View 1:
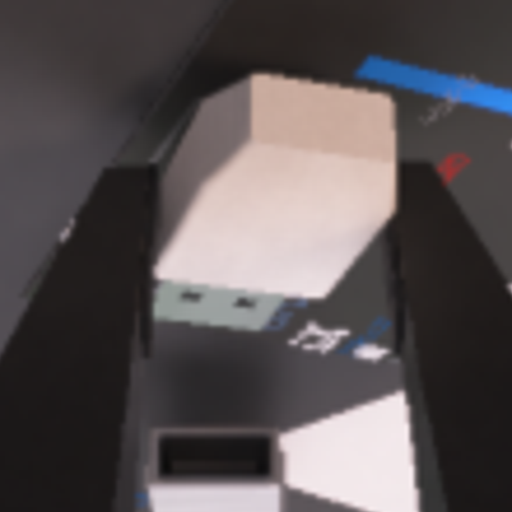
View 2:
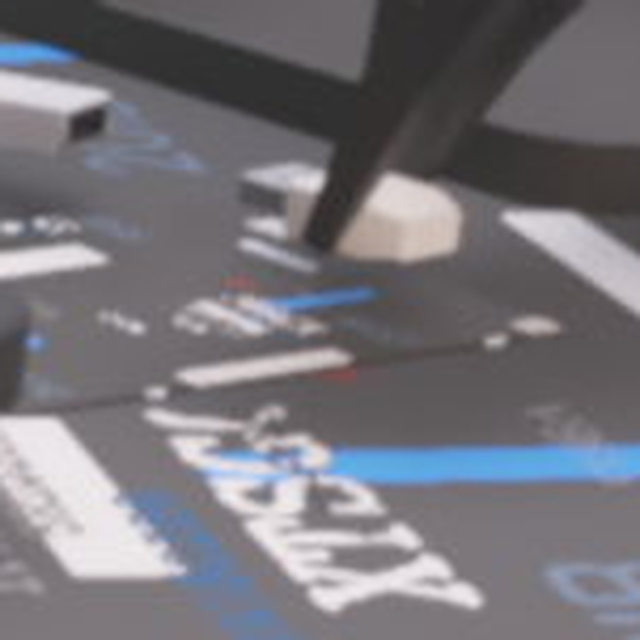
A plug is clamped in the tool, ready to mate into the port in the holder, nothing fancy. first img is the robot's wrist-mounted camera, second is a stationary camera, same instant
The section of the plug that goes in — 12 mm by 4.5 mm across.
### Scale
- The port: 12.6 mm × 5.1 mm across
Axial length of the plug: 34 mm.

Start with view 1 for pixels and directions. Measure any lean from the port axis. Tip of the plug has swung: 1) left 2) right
1
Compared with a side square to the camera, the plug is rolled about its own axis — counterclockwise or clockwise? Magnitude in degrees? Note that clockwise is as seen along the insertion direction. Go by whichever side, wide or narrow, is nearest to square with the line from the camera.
Counterclockwise, 30°
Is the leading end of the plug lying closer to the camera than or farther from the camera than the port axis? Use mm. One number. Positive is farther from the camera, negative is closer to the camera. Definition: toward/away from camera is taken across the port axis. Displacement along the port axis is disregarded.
3.9
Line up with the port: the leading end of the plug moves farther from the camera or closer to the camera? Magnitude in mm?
Closer, 3.9 mm
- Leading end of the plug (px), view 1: (201, 303)
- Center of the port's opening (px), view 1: (214, 456)
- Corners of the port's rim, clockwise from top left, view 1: (159, 435), (269, 434), (269, 477), (158, 478)
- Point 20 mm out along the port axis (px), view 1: (207, 390)
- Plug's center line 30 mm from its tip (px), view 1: (304, 147)
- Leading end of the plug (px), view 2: (266, 182)
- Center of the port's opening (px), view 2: (86, 124)
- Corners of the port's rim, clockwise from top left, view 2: (68, 115), (107, 102), (104, 133), (65, 147)
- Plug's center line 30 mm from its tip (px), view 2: (408, 227)
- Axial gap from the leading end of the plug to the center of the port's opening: 32.4 mm
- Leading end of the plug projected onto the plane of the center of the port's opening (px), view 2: (84, 149)
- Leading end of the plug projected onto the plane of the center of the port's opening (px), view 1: (212, 423)
